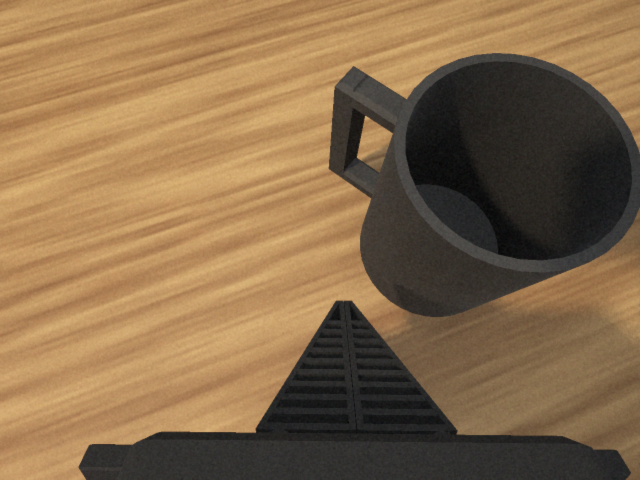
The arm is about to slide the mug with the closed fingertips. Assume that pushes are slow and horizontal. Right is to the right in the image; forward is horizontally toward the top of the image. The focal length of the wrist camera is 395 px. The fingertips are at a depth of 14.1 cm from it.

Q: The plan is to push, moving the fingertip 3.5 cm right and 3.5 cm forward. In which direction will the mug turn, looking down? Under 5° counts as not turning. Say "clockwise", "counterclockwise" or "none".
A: none

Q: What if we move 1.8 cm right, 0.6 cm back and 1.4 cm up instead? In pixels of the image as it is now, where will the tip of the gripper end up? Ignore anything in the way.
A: (402, 329)

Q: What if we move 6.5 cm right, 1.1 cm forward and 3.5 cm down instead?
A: (479, 301)

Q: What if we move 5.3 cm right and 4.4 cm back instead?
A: (508, 451)

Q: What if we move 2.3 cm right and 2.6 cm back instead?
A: (413, 391)
